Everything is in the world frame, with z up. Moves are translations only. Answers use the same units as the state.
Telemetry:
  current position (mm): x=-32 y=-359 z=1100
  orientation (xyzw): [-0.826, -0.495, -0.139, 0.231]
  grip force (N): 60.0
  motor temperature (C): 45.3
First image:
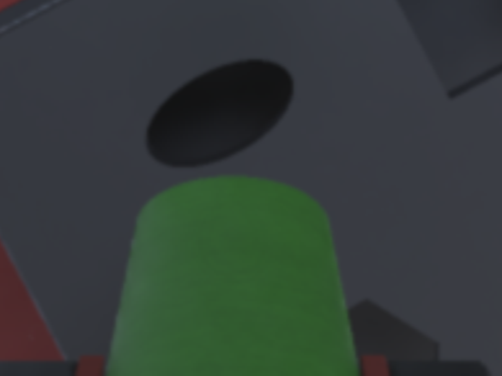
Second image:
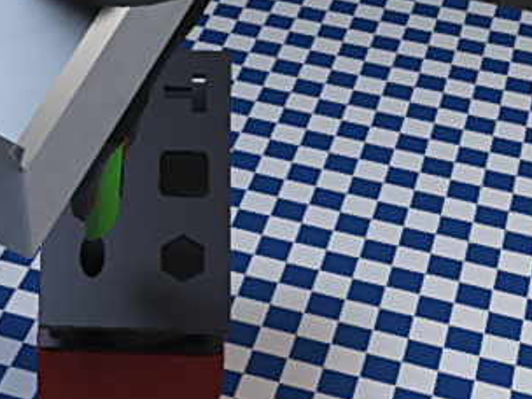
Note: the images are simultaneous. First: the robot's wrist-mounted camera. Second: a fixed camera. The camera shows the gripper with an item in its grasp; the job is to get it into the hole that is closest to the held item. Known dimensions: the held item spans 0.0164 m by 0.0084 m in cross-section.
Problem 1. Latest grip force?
60.0 N

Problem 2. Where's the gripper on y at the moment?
-359
